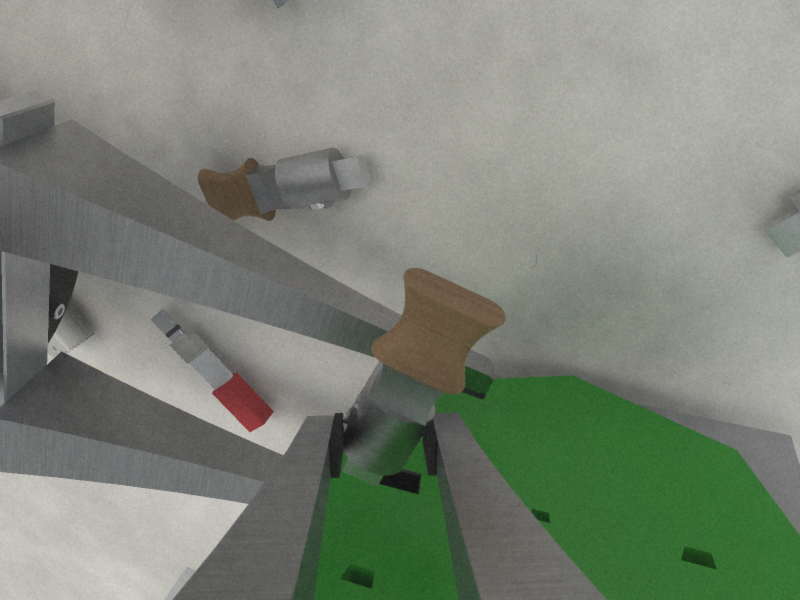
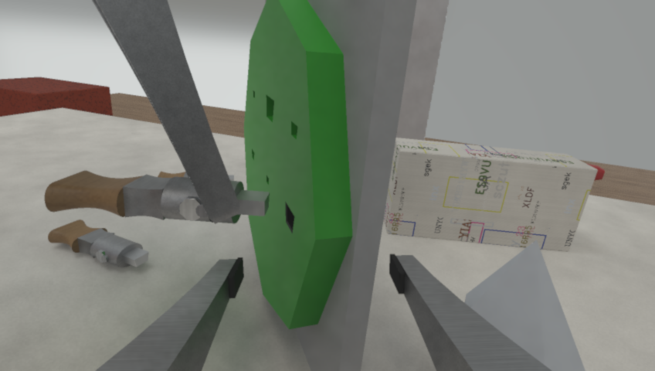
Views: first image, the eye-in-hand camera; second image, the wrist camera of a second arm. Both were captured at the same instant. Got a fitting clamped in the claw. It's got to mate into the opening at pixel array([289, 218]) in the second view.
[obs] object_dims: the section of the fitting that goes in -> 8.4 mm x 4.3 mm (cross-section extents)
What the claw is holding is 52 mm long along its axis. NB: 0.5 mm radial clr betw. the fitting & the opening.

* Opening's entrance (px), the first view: [401, 478]
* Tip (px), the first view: [362, 472]
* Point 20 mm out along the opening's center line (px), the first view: [401, 415]
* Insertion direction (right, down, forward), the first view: [0.00, 0.85, 0.52]
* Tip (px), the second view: [266, 204]
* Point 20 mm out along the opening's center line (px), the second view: [219, 223]
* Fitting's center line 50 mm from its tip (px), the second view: [78, 190]
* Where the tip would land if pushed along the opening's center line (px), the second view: [296, 202]
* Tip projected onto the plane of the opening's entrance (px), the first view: [363, 497]
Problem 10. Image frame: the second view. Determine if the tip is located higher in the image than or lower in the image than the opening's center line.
Higher
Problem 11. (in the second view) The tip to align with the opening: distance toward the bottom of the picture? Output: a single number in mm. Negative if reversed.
4.3
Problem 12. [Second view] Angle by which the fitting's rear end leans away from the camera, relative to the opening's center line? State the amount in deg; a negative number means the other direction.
19
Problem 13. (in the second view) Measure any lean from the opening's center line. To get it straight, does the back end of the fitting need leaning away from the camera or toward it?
Toward the camera
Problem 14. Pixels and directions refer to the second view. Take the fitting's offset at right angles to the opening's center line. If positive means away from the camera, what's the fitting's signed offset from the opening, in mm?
-9.3 mm
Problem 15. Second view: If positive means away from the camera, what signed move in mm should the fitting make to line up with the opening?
+9.3 mm
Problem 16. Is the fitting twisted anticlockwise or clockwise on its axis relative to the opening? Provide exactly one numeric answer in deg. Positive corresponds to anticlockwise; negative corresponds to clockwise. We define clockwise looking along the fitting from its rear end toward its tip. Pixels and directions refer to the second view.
5
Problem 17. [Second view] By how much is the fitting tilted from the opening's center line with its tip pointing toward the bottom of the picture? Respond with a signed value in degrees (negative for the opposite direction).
8
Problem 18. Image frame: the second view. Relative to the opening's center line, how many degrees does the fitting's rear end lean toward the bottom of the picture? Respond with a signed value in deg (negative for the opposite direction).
-8
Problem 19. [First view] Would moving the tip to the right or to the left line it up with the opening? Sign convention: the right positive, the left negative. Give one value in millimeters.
8.9
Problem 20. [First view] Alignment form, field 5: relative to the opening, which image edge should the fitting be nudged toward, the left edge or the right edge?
Right edge
